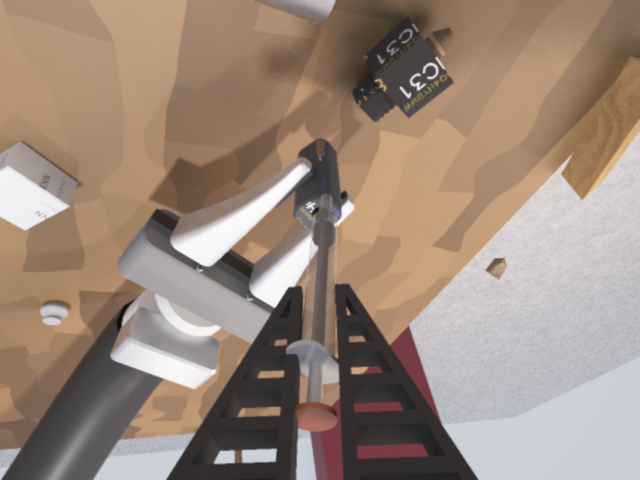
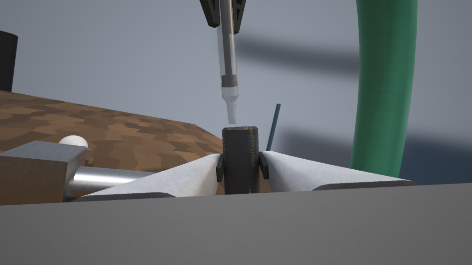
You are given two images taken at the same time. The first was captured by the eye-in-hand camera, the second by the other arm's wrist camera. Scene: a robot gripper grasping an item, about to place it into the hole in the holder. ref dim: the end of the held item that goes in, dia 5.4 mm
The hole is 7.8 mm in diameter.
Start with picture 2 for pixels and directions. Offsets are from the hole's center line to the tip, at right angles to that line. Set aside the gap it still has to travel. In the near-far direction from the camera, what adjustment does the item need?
Move it nearer the camera.
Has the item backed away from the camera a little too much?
Yes
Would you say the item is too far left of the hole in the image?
Yes
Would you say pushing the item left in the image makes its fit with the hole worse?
Yes
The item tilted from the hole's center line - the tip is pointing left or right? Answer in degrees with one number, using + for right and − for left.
+2
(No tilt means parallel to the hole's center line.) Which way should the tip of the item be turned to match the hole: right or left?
Left
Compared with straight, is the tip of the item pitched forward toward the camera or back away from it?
The tip is pitched back away from the camera.
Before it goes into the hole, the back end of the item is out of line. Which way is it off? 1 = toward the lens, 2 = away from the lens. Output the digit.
1
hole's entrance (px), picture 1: [320, 213]
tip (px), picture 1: [326, 197]
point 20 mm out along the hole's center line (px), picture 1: [320, 242]
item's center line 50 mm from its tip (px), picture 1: [321, 281]
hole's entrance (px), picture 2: [240, 126]
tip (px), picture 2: [232, 123]
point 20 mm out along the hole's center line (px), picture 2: [239, 90]
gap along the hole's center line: 1.8 mm
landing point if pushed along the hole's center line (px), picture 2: [232, 126]
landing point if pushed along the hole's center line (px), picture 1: [326, 195]
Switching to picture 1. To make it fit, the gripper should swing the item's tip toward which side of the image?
Left
